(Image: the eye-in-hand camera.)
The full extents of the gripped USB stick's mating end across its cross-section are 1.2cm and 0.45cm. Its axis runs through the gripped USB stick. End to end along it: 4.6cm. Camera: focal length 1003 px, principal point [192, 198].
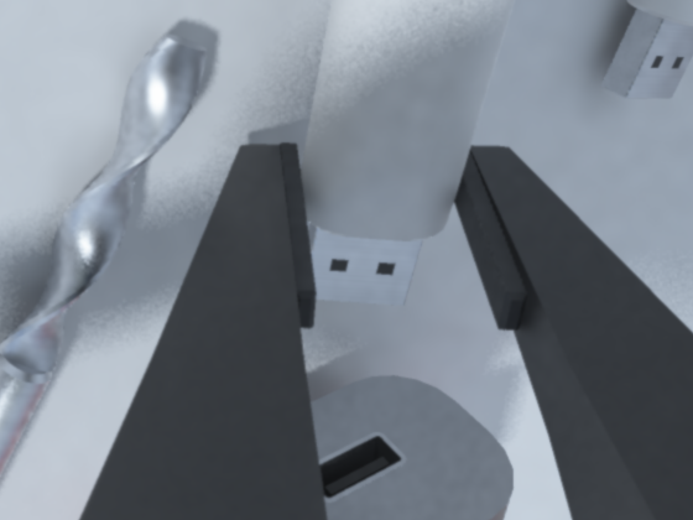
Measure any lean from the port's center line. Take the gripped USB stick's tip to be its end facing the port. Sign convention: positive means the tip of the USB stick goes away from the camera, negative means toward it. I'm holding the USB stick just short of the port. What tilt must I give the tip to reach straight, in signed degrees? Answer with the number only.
-1.9
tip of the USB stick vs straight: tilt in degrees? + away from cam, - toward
+1.9°
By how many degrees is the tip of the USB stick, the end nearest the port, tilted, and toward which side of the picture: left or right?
4.0° to the left
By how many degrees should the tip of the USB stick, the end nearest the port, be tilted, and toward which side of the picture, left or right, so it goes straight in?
4.0° to the right
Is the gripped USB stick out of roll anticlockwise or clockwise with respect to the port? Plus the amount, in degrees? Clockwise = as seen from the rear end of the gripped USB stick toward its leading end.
clockwise, 32.6 degrees
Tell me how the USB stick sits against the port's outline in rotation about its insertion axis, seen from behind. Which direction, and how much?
Clockwise, 32.6 degrees
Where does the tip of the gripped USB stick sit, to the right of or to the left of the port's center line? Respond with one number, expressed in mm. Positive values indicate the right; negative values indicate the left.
-3.6
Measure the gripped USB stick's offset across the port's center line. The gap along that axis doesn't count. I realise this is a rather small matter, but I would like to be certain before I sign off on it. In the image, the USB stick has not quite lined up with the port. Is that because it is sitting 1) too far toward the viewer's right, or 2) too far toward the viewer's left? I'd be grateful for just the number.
2
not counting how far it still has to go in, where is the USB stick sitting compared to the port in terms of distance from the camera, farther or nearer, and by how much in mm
farther, 3.2 mm
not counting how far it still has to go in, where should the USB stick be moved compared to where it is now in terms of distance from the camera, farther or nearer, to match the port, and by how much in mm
nearer, 3.2 mm
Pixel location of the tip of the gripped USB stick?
[351, 290]
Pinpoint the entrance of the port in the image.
[354, 466]
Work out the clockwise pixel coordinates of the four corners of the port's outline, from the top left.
[303, 472], [378, 434], [403, 459], [327, 500]
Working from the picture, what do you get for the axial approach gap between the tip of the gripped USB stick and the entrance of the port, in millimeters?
26.4 mm
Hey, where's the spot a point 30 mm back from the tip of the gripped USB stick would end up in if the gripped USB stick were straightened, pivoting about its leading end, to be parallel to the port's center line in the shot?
[384, 61]
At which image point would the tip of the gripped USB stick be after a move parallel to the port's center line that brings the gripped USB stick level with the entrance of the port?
[329, 442]
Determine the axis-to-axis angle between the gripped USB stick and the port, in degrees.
4.4 degrees
